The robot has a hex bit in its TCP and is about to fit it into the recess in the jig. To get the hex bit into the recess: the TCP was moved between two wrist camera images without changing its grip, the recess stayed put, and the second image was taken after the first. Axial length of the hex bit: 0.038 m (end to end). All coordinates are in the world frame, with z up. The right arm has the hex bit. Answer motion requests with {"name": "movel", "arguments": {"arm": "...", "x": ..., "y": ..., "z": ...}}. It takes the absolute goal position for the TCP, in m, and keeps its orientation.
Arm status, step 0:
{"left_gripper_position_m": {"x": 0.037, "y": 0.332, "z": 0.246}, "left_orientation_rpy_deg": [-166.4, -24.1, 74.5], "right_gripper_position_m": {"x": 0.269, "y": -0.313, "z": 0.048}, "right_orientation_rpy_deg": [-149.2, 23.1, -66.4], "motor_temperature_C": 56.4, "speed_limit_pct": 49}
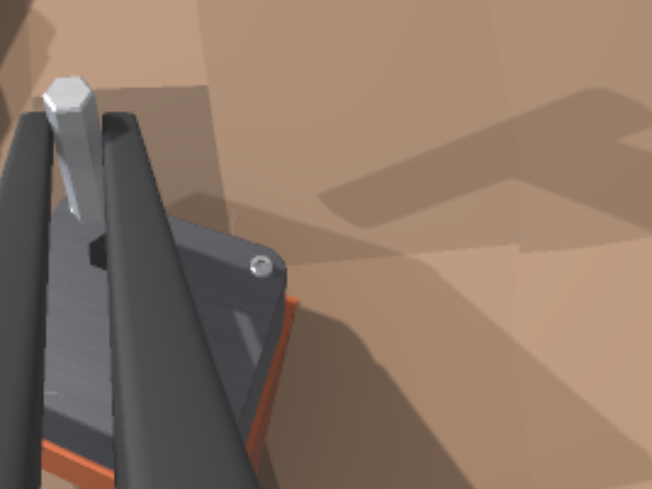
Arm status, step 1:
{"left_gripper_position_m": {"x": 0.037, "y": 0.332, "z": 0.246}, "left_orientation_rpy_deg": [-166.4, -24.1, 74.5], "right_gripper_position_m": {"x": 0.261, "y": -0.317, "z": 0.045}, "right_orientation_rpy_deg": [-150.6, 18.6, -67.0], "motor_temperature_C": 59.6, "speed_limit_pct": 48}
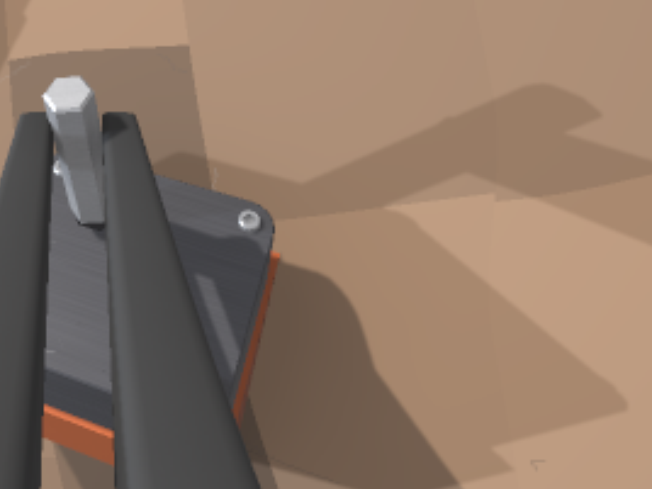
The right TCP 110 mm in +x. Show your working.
Now at {"x": 0.261, "y": -0.317, "z": 0.045}
Move by {"x": 0.110, "y": 0.000, "z": 0.000}
x: 0.261 + 0.110 = 0.371
y: -0.317 + 0.000 = -0.317
z: 0.045 + 0.000 = 0.045
=> {"name": "movel", "arguments": {"arm": "right", "x": 0.371, "y": -0.317, "z": 0.045}}
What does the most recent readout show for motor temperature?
59.6 C
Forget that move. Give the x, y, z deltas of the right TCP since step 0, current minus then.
{"x": -0.008, "y": -0.004, "z": -0.003}
